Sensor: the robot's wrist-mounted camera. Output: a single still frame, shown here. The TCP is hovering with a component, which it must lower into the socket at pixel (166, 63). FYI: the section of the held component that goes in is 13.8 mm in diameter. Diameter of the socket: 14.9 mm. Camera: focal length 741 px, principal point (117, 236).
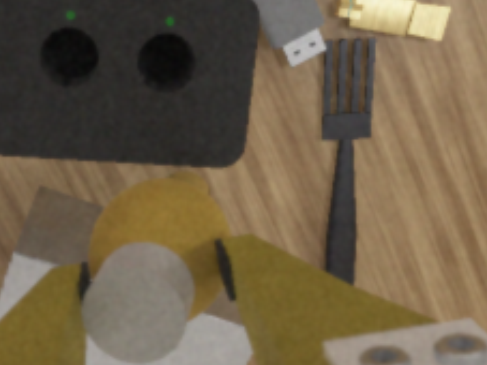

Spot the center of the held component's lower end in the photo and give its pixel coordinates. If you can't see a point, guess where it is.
(184, 195)
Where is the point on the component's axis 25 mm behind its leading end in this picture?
(171, 226)
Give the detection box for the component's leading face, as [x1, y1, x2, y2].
[160, 171, 209, 218]
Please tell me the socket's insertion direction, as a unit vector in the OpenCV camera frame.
[0.00, -0.32, 0.95]
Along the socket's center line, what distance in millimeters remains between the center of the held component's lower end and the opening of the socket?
Can't tell exactly when looking along the axis: about 0 to 20 mm. A look from the side would help.
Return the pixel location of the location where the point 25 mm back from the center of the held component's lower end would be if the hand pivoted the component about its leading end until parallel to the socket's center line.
(194, 223)
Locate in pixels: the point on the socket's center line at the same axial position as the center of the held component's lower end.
(167, 64)
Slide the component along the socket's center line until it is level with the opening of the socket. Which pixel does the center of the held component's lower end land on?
(184, 193)
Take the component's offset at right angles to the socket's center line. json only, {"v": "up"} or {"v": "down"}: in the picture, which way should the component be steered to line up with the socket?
{"v": "up"}
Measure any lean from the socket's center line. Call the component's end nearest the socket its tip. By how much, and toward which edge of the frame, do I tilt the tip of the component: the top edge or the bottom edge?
2° toward the bottom edge
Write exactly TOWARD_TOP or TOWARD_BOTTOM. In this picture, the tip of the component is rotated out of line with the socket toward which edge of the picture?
TOWARD_TOP
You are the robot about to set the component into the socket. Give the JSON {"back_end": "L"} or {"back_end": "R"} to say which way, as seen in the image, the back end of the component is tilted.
{"back_end": "L"}
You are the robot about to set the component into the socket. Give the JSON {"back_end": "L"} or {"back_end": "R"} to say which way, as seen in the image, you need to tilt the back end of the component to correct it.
{"back_end": "R"}
